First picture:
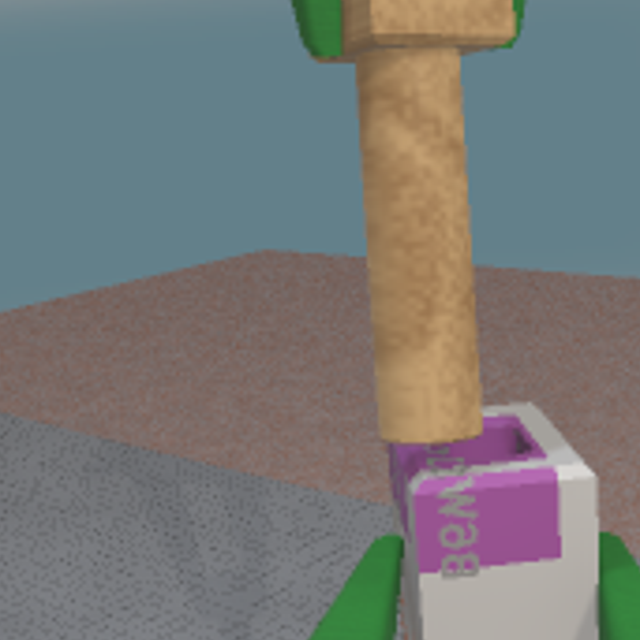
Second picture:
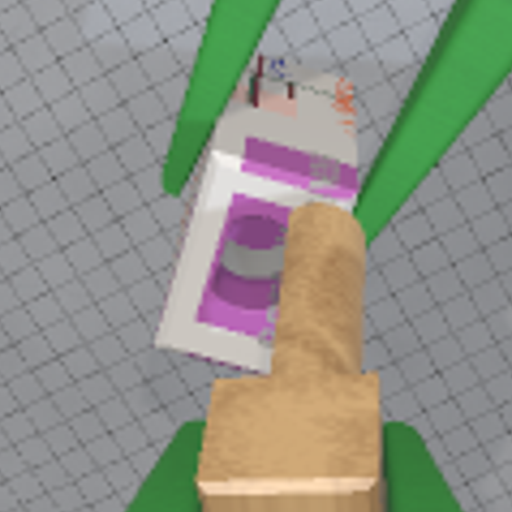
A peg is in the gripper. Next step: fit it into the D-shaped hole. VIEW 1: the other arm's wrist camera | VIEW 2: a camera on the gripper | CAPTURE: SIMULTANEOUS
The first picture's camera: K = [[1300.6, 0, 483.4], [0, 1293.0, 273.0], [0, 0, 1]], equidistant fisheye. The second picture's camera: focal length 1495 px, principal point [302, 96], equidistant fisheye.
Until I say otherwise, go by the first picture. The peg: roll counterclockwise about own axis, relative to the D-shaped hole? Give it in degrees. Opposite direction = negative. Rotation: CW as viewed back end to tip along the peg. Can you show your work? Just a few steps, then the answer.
Across its tip, its midline runs from [395, 441] to [471, 429]
Matched to the D-shaped hole, that would run from [391, 438] to [476, 431]
So it's rolled about 21° counterclockwise
So: 21

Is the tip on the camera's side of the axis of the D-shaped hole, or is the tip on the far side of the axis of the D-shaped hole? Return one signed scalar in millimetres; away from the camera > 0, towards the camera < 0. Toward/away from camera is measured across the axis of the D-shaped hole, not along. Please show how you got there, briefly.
The first picture: tip at [434, 435], D-shaped hole at [487, 440]
The second picture: tip at [319, 242], D-shaped hole at [252, 264]
Let g be the gap along the axis, d the offset away from the first picture's camera, and s the offset to the right in the first picture
s ≈ -6.5 mm
In the first picture it looks 1.0 mm out along the axis: 0.96 g + 0.28 d + 0.01 s = 1.0
In the second picture it looks -4.0 mm out along the axis: 0.42 g + 0.86 d - 0.28 s = -4.0
Solving: g = 3.6 mm, d = -8.5 mm
So: -8.5

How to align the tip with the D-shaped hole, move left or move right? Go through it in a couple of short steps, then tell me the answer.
Tip at [434, 435], D-shaped hole at [487, 440]
Gap along the axis ≈ 3.5 mm
Pushed straight in, it lands at [435, 463]
Its miss has a component of 53.2 px left
Scale that way ≈ 8.17 px/mm
Offset = 53.2 / 8.17 = 6.5 mm
So: right

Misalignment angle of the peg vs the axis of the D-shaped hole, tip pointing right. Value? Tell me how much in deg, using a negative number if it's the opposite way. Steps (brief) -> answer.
Tip at [434, 435]
30 mm back along its center line: [417, 183]
If it were straight, that would be at [418, 184]
The difference has a component of 2.0 px left
At about 8.63 px/mm, that's 2.0 / 8.63 = 0.2 mm
Its back end leans asin(0.2 / 30) = 0° that way
So: 0

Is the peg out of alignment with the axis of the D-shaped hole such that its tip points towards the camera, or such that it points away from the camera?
towards

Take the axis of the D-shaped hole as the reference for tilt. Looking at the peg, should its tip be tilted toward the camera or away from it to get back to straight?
away
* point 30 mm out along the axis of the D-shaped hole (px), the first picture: [475, 203]
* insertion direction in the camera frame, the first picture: [0.05, 0.99, 0.16]
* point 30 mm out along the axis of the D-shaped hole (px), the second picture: [242, 363]
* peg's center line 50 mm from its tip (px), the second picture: [301, 461]
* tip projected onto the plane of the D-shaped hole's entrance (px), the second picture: [319, 232]

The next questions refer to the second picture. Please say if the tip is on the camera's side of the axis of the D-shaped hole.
yes

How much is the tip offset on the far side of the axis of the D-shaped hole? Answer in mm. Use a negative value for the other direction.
-5.6
